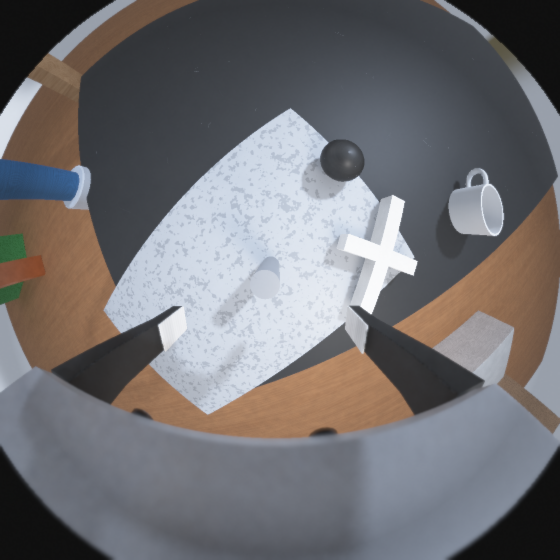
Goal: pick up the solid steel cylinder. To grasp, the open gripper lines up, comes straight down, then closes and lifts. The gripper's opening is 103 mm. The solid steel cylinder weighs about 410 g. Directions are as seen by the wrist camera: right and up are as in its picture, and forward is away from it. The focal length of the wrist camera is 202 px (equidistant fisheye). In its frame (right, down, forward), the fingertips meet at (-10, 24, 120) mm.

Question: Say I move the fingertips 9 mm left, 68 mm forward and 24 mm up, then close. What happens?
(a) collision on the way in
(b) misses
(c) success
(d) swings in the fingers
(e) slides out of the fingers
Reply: c
